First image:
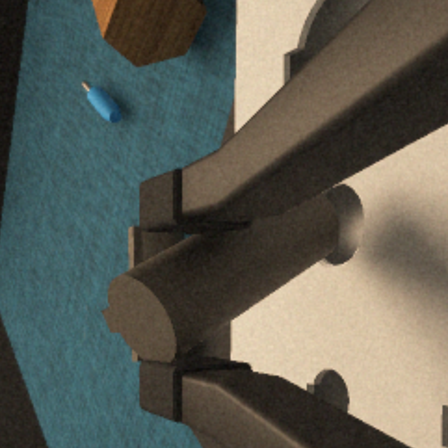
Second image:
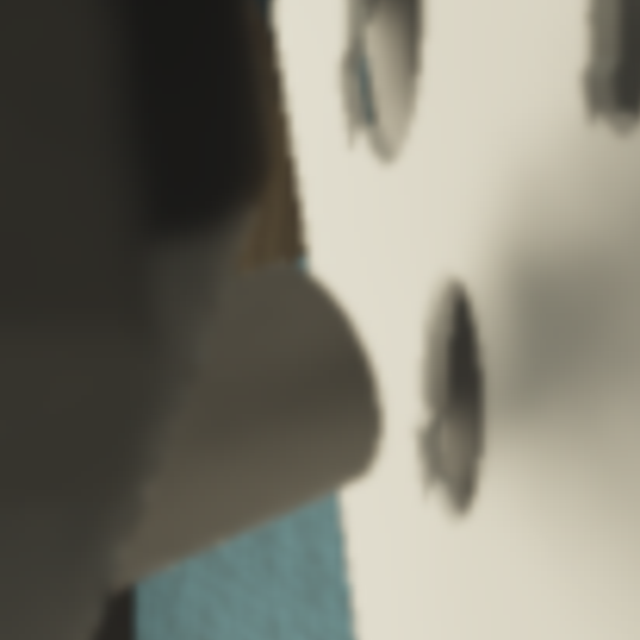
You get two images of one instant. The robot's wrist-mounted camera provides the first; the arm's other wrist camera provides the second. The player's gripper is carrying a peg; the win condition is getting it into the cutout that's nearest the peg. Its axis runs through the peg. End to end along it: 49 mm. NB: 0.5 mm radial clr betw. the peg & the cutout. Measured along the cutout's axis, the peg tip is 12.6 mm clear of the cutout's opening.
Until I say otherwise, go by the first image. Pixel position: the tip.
x=304, y=221

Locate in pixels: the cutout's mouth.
x=333, y=224

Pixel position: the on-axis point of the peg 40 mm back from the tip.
x=177, y=299

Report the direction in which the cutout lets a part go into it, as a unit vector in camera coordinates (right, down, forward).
[0.88, 0.00, 0.47]

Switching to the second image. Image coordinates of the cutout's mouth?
x=451, y=396

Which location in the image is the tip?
x=311, y=374

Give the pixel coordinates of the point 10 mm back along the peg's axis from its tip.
x=207, y=417

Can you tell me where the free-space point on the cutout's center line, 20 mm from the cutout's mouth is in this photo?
x=210, y=404

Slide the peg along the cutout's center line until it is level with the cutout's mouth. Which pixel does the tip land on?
x=464, y=369

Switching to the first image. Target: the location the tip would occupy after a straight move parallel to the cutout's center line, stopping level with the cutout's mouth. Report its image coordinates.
x=348, y=223

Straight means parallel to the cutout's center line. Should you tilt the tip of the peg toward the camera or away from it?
toward

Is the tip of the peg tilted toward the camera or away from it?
away

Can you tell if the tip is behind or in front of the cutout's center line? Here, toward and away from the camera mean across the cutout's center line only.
In front

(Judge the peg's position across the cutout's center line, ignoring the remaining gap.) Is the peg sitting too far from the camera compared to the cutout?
No

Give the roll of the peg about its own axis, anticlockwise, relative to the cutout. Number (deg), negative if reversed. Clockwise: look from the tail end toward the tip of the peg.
2

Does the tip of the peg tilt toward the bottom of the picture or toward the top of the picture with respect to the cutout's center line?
Up
